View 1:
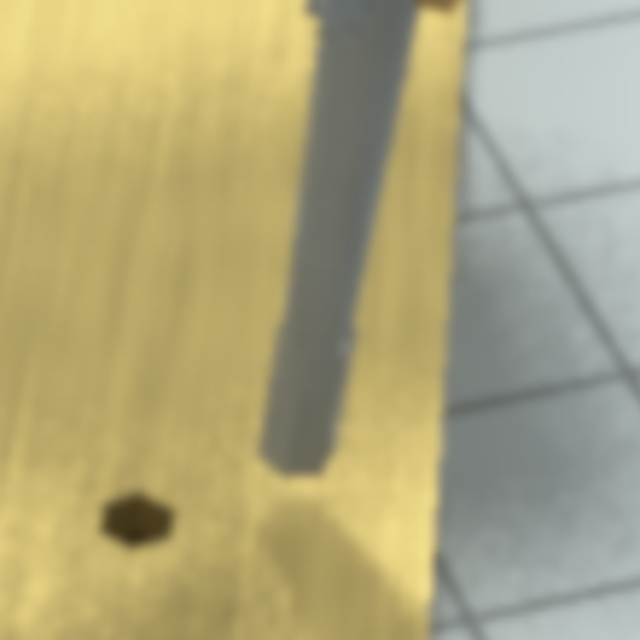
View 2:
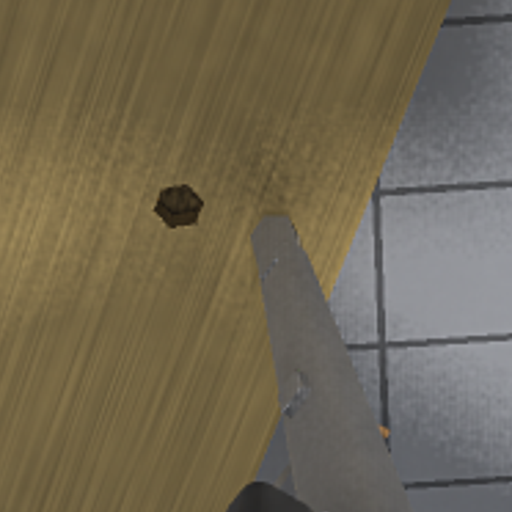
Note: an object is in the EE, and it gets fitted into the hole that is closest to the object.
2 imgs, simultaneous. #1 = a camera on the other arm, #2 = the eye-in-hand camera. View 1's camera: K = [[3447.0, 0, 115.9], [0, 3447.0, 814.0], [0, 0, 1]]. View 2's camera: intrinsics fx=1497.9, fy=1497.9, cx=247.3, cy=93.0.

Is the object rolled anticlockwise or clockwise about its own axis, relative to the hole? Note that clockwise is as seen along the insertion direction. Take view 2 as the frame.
Clockwise

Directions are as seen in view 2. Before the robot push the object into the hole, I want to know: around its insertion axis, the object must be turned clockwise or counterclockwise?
Counterclockwise

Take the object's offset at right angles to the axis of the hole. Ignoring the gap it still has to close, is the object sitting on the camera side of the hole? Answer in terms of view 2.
No

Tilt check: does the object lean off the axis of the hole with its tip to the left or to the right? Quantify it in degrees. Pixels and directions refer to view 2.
5° left

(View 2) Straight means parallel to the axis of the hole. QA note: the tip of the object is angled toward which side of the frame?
Left

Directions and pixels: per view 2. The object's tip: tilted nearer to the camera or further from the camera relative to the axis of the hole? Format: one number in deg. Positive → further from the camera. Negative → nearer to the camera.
0
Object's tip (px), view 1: (296, 455)
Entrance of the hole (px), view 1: (137, 519)
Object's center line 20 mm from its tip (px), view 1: (335, 220)
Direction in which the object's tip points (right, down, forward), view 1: [-0.09, 0.67, 0.73]
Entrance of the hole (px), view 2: (178, 207)
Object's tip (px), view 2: (274, 235)
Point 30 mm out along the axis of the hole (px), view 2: (171, 335)
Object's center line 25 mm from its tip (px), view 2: (305, 344)
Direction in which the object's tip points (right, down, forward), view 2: [-0.10, -0.33, 0.94]
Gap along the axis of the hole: 4.9 mm
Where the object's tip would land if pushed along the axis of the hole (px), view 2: (272, 216)
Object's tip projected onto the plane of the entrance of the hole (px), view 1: (293, 507)
